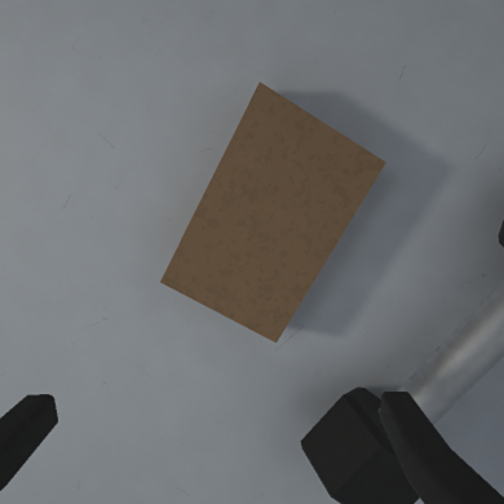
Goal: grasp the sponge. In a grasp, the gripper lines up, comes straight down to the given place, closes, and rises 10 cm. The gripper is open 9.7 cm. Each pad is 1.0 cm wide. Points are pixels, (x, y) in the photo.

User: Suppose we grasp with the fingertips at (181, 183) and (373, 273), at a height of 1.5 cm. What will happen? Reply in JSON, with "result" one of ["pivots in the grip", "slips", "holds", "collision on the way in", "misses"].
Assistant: {"result": "holds"}
